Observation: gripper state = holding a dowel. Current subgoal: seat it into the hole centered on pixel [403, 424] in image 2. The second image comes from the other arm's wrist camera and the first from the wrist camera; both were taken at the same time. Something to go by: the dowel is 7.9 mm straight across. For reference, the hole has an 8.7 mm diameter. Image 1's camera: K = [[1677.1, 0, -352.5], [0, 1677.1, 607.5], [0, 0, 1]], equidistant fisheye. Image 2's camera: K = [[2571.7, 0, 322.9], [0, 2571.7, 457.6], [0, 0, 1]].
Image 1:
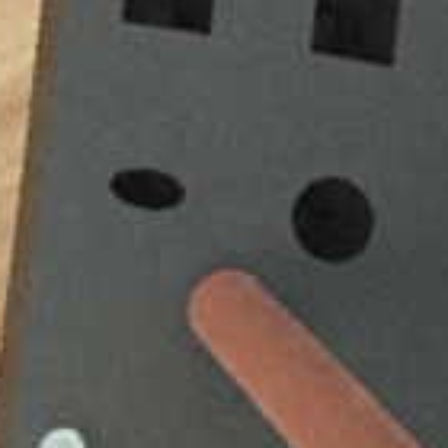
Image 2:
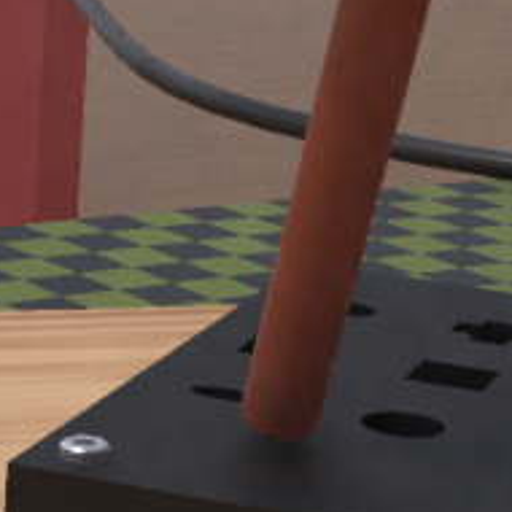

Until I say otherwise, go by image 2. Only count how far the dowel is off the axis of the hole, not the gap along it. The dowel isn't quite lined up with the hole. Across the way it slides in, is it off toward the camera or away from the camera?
toward

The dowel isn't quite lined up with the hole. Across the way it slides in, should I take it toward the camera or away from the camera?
away

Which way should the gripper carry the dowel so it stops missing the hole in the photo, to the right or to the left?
It should carry it to the right.

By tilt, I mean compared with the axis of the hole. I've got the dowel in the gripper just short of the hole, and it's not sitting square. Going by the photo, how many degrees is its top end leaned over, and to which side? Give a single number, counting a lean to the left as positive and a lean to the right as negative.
-8°

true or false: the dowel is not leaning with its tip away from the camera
false

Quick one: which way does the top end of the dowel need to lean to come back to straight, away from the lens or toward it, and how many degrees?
Away from the lens, 19°
